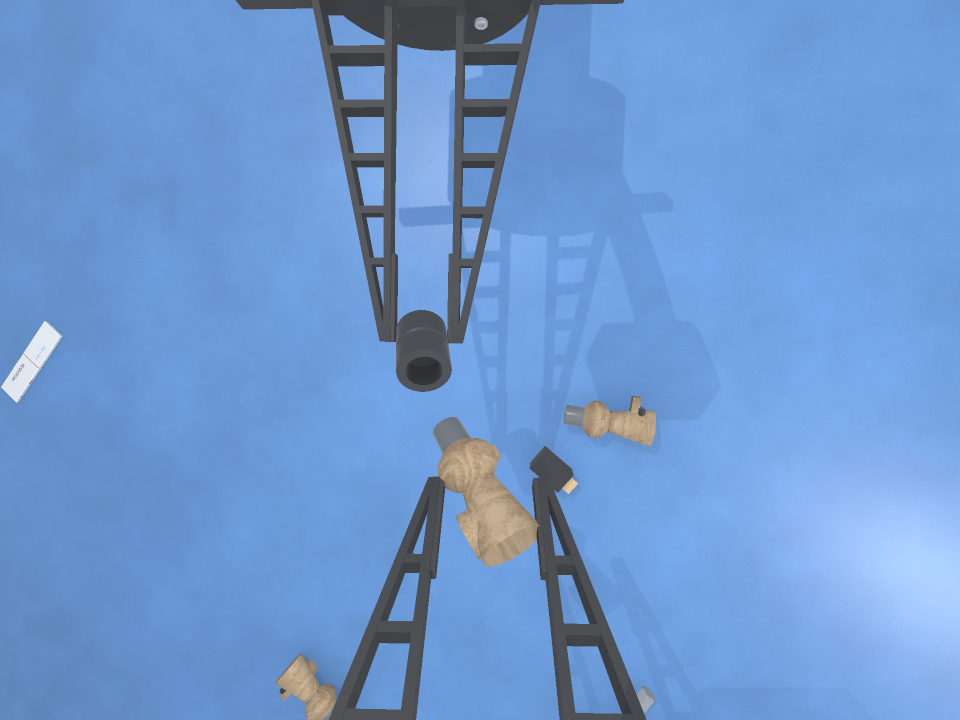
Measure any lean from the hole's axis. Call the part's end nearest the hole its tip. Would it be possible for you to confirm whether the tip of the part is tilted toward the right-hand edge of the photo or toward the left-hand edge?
It is tilted toward the left-hand edge.
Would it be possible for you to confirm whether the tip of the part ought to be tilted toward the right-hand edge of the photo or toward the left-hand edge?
It ought to be tilted toward the right-hand edge.
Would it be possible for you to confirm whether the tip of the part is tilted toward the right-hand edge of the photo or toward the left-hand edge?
It is tilted toward the left-hand edge.
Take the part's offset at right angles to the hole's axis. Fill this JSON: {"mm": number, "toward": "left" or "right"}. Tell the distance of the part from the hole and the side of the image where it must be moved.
{"mm": 5.6, "toward": "left"}
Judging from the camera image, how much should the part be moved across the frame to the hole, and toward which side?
5.6 mm toward the left
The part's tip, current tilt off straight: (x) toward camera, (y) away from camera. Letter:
x
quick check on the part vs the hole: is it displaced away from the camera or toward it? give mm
away from the camera, 23.6 mm
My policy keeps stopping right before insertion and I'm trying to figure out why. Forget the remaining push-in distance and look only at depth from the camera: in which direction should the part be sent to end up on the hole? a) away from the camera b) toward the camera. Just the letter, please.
b
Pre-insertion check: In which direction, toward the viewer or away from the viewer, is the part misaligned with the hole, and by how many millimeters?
Away from the viewer, 23.6 mm
